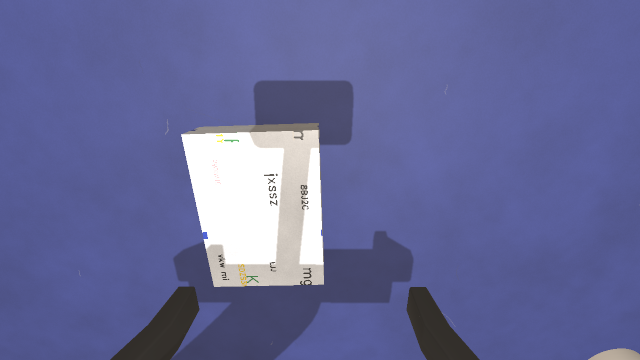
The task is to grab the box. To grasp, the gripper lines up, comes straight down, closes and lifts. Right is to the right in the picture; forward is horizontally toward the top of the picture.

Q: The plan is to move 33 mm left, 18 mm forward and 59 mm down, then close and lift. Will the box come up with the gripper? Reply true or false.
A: true
